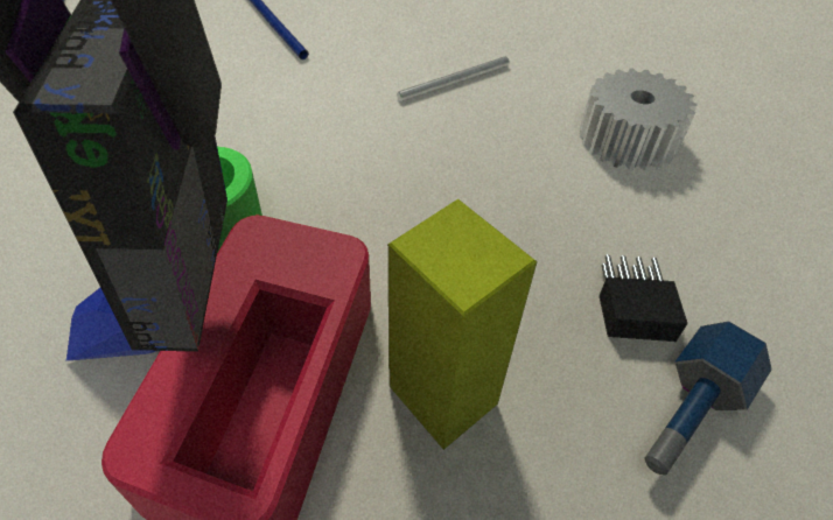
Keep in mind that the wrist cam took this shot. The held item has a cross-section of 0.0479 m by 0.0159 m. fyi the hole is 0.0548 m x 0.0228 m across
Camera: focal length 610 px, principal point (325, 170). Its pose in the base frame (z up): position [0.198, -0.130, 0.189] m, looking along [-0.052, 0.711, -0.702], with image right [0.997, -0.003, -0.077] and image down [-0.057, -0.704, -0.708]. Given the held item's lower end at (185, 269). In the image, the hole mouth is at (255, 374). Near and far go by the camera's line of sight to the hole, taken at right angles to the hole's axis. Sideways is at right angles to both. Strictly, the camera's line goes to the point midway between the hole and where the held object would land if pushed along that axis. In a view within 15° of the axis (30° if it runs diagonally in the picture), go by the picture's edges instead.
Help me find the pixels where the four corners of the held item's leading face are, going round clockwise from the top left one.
(176, 203), (224, 204), (195, 350), (137, 348)
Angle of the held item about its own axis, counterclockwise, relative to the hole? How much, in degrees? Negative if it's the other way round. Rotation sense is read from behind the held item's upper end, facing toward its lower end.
18
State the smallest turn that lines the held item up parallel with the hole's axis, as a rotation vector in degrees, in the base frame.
[-1, -4, 0]
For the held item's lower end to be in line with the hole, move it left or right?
Right
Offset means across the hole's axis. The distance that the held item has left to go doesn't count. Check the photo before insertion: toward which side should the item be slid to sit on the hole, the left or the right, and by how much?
The right, 8 mm
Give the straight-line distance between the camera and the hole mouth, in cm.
18.1 cm
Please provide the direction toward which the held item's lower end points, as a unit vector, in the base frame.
[-0.06, 0.02, -1.00]
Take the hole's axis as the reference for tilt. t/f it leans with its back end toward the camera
true
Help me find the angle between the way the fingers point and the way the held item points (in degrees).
19°
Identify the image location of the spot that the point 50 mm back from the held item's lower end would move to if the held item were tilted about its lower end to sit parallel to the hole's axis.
(127, 126)
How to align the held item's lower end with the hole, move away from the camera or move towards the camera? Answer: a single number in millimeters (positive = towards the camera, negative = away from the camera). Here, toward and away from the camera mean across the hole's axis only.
21
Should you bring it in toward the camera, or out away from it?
In toward the camera
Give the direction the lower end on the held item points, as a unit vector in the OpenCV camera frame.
[0.01, 0.70, 0.72]
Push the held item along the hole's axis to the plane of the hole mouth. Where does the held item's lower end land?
(208, 326)
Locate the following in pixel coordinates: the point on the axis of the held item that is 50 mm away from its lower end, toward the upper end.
(141, 129)
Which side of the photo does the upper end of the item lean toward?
The right.
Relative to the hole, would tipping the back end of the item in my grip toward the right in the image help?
No
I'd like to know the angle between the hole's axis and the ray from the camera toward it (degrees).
29°
